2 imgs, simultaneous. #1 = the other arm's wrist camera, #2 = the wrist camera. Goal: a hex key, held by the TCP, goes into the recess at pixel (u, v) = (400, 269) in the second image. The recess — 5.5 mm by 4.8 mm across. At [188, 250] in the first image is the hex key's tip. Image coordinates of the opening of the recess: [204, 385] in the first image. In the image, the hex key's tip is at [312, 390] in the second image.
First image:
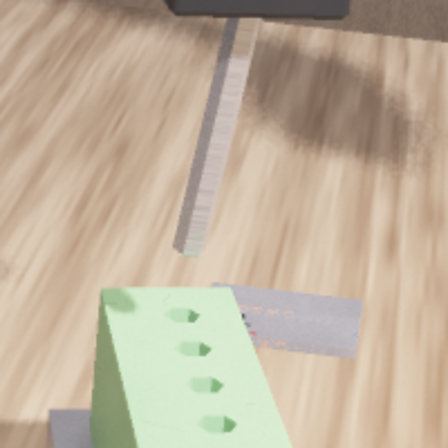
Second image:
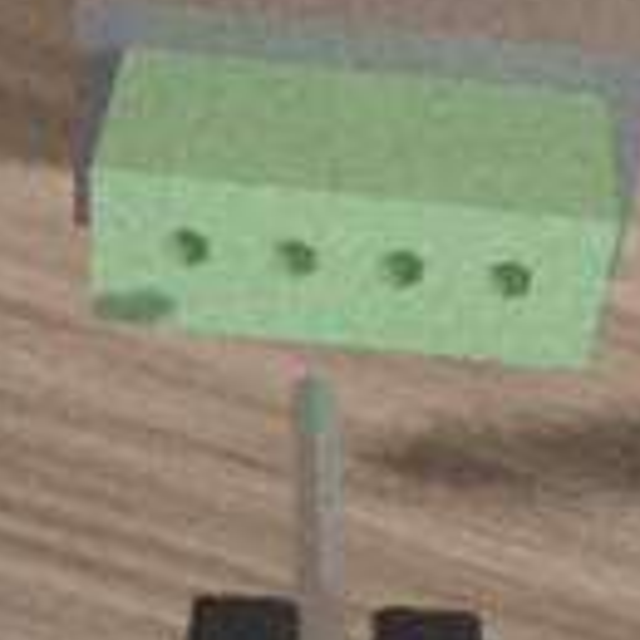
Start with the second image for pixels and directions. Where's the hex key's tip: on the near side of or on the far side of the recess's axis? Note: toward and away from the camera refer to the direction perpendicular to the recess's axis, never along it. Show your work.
The second image: leading end at [312, 390], recess at [400, 269]
The first image: leading end at [188, 250], recess at [204, 385]
Let g be the gap along the axis, d the offset away from the second image's camera, and s the offset to the right in the second image
s ≈ -7.9 mm
In the second image it looks 11.8 mm out along the axis: 0.63 g + 0.77 d + 0.03 s = 11.8
In the first image it looks 17.7 mm out along the axis: 0.9 g - 0.1 d - 0.43 s = 17.7
Solving: g = 16.2 mm, d = 2.4 mm
Answer: far side
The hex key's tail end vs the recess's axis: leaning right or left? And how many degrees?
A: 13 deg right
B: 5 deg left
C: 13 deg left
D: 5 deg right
D
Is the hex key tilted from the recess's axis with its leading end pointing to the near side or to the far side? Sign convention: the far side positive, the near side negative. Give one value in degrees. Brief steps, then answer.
If it were straight, the hex key would be seen about 43° from end-on
It's seen about 37° from end-on
Its tail end leans 43 - 37 = 6° to the near side, so its leading end points to the far side
Answer: 6
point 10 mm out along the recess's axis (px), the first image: [211, 316]
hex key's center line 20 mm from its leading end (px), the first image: [219, 118]
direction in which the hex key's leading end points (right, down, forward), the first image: [-0.24, 0.94, 0.24]
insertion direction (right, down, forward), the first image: [-0.10, 0.98, 0.19]
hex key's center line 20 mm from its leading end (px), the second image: [317, 530]
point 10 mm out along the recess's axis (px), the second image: [398, 334]
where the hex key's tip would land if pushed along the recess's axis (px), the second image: [323, 281]
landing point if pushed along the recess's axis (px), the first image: [178, 359]
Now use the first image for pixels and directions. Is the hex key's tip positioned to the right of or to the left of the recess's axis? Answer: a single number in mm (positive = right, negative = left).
-4.0
